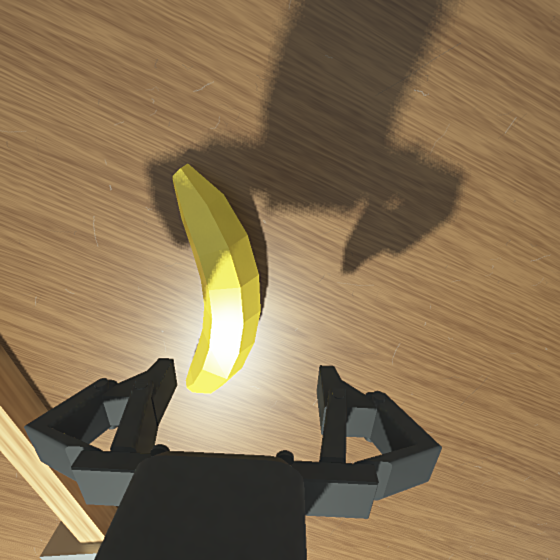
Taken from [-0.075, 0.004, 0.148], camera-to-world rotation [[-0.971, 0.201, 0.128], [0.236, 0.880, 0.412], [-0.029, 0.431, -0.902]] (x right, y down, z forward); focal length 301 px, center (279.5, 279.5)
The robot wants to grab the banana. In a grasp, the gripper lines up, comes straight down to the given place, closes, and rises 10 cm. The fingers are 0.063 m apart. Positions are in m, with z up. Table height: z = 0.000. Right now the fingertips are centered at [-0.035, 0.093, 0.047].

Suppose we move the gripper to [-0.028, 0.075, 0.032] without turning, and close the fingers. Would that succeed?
No.

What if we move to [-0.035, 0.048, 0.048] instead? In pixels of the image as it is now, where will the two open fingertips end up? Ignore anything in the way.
[128, 284] and [295, 291]

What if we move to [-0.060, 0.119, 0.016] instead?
[252, 361] and [365, 366]

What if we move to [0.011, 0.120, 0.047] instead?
[109, 427] and [235, 433]

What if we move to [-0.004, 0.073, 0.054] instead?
[80, 359] and [234, 366]

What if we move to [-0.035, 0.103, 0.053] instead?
[179, 399] and [323, 405]

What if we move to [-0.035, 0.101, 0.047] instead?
[182, 385] and [321, 392]

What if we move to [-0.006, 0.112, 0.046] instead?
[135, 411] and [265, 418]

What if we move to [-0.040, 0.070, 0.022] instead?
[183, 298] and [313, 304]
